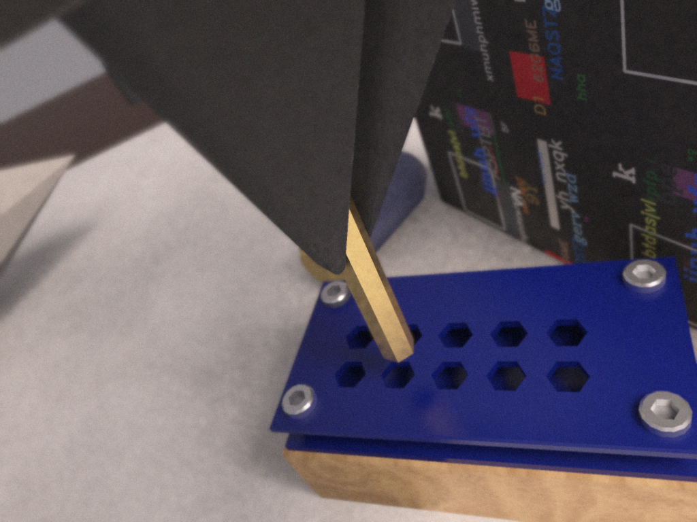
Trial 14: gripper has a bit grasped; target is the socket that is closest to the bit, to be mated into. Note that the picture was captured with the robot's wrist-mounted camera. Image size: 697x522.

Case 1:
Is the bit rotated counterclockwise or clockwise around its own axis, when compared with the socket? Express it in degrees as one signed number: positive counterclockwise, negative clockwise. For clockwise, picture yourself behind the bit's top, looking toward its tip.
-20
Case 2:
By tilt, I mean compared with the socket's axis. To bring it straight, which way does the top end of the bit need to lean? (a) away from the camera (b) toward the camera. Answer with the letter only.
b
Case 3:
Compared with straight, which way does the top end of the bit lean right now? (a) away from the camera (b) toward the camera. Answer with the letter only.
a
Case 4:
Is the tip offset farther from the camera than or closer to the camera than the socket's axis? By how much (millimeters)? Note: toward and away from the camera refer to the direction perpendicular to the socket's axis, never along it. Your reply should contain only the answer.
closer, 1.7 mm
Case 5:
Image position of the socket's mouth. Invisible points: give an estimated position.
[397, 374]
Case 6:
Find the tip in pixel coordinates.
[399, 350]
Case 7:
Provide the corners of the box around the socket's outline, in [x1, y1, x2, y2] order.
[381, 361, 414, 388]
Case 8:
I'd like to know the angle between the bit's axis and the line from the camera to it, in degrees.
44°
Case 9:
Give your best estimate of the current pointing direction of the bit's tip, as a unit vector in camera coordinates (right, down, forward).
[0.35, 0.73, 0.59]
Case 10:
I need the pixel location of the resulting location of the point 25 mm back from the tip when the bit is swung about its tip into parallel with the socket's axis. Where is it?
[350, 251]
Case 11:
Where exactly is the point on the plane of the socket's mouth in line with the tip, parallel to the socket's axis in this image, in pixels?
[412, 375]
